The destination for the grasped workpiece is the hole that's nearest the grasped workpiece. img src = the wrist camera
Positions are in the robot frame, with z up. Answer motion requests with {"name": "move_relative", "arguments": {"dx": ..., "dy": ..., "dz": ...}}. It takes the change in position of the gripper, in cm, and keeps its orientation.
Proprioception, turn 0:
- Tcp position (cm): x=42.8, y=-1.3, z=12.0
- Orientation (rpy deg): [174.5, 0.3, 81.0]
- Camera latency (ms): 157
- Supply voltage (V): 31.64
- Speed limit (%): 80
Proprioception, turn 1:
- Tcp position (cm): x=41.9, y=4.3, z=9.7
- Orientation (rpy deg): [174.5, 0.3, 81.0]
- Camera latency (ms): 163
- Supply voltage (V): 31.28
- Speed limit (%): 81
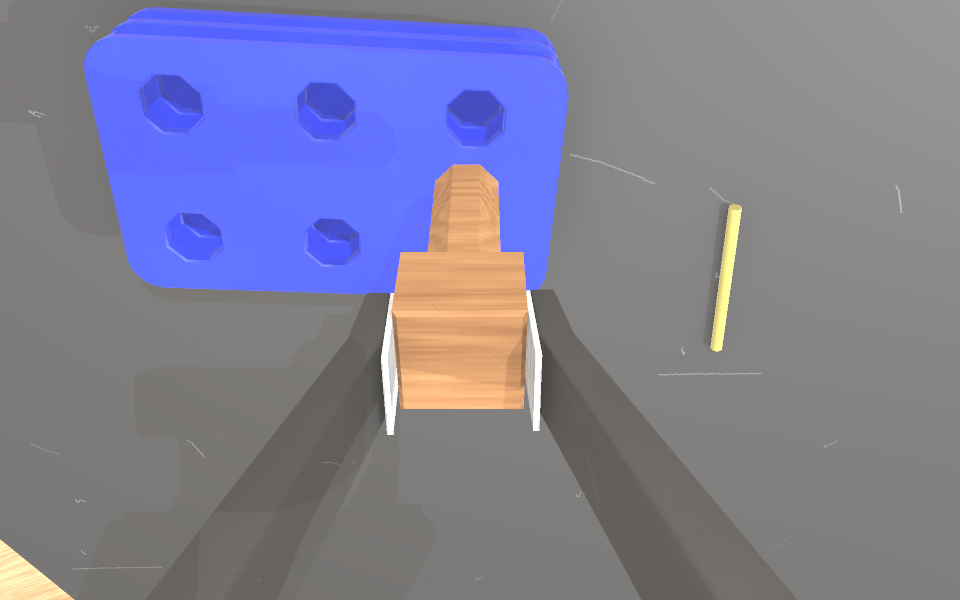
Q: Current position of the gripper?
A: x=41.9, y=4.3, z=9.7
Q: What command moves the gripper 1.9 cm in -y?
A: {"name": "move_relative", "arguments": {"dx": 0.0, "dy": -1.9, "dz": 0.0}}
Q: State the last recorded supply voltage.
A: 31.28 V
